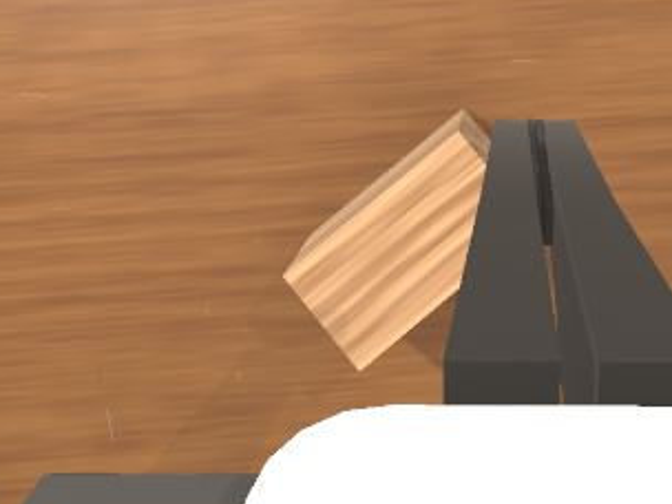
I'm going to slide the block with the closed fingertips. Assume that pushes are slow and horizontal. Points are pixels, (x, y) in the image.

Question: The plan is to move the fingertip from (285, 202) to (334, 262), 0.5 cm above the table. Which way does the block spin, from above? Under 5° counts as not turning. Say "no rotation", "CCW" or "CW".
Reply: CCW
